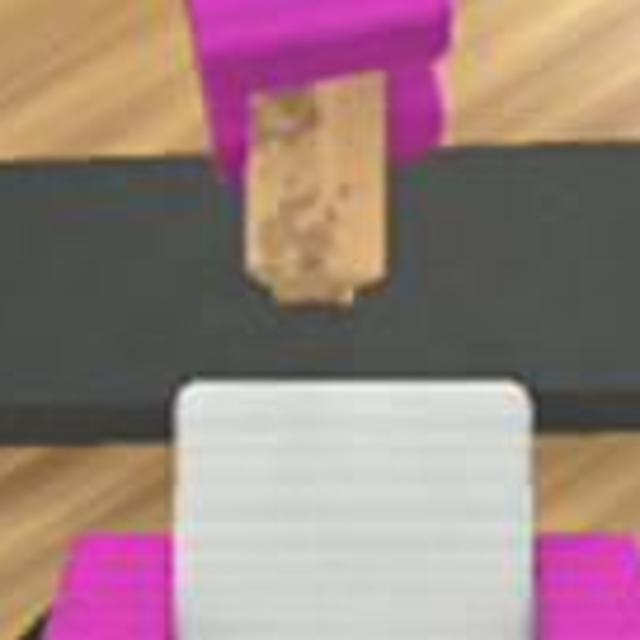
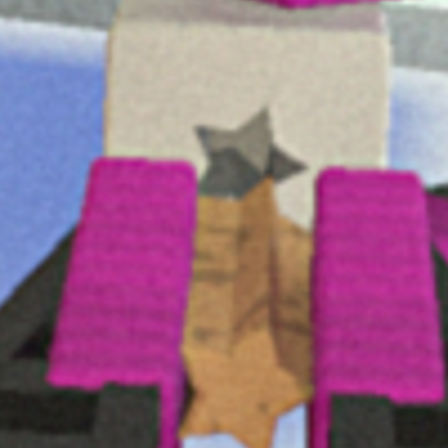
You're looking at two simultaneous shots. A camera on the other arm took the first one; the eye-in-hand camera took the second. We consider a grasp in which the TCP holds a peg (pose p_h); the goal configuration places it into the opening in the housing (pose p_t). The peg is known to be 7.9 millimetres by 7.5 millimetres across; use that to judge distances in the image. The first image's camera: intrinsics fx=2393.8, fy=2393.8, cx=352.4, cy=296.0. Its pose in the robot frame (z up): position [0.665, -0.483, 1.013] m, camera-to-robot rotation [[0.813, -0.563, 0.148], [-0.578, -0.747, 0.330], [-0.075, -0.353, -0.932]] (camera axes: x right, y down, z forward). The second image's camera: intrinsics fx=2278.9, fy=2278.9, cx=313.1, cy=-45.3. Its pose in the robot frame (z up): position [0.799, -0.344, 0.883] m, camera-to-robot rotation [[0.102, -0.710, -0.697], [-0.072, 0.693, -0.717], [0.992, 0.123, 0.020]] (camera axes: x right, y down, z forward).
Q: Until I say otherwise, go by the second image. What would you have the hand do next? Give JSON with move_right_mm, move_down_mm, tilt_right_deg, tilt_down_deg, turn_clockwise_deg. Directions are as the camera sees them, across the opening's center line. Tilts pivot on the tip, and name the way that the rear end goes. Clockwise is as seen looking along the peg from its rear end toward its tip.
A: {"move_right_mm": -0.6, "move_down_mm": -2.3, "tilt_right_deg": 0, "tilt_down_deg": 0, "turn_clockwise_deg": 2}
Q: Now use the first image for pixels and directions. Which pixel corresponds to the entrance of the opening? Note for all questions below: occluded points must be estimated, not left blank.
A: (352, 433)
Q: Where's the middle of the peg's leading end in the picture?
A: (314, 287)
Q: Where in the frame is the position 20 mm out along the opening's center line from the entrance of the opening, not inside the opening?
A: (352, 113)
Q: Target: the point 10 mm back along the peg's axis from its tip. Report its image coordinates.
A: (315, 129)
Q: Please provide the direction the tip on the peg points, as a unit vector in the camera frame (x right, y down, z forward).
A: [0.00, 0.94, -0.34]
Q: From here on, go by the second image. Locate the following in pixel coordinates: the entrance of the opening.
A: (244, 164)
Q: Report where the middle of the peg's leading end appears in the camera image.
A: (250, 232)
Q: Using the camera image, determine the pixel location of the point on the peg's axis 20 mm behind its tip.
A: (245, 331)
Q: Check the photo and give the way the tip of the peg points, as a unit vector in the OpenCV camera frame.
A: [-0.01, -0.15, 0.99]
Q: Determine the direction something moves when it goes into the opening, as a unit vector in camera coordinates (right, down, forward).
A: [-0.01, -0.15, 0.99]
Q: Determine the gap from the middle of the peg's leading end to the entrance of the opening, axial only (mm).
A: 8.6
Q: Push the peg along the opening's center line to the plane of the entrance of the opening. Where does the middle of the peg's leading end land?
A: (252, 197)
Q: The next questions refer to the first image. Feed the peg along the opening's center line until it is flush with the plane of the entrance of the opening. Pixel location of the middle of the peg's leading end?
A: (313, 430)
